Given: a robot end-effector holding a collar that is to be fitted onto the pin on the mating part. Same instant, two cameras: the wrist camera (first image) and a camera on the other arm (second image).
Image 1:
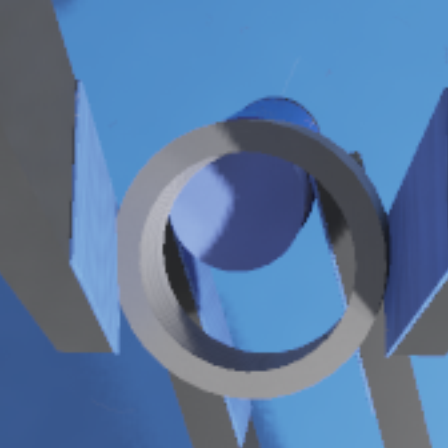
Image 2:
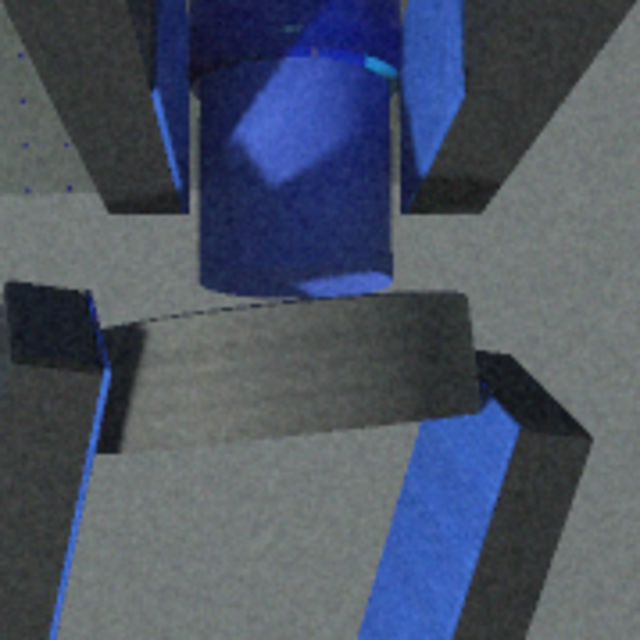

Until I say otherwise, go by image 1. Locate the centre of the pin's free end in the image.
(236,205)

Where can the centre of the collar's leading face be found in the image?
(261,253)

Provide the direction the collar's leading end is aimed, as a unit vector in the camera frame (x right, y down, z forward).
[0.20, -0.30, 0.94]

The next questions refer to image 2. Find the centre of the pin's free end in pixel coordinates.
(295,283)

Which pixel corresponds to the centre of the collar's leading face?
(274,318)

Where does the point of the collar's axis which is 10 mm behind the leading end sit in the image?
(285,413)

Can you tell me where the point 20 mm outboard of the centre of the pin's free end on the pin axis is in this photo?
(295,464)

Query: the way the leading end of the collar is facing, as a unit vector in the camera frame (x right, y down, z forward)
[-0.11, -0.99, 0.07]

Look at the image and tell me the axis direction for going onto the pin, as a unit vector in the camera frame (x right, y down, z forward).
[0.00, -0.99, 0.15]

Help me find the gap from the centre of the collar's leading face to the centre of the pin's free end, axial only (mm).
5.1 mm

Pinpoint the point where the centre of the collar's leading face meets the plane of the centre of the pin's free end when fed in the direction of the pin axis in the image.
(274,269)

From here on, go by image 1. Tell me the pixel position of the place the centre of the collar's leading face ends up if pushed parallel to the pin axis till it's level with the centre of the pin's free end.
(263,247)

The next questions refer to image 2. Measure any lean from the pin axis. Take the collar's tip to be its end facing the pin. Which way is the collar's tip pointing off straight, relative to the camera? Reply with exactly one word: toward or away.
toward

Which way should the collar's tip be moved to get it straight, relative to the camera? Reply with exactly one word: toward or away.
away

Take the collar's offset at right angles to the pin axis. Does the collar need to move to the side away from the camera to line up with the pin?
Yes

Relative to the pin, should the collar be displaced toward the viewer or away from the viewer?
Away from the viewer

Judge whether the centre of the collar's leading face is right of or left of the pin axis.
left

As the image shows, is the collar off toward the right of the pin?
No

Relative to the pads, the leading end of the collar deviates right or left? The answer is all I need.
left

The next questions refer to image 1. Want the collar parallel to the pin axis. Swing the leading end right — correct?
no
